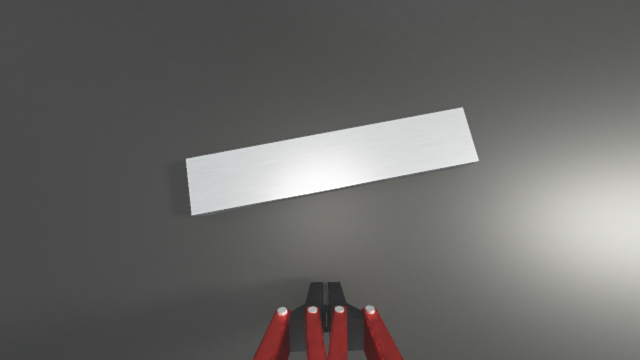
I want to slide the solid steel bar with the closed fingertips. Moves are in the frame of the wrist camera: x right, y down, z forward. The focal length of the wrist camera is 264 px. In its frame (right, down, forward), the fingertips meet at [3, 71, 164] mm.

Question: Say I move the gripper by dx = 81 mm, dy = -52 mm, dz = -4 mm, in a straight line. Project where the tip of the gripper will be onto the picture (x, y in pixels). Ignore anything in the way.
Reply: [460, 211]

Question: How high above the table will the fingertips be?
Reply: 23 mm

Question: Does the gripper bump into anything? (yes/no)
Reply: no

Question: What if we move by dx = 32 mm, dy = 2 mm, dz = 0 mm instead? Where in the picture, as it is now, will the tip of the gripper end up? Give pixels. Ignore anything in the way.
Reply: [378, 297]

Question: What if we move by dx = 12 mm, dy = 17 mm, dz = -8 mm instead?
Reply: [346, 329]

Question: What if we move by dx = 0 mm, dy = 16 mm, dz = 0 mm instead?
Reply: [325, 320]
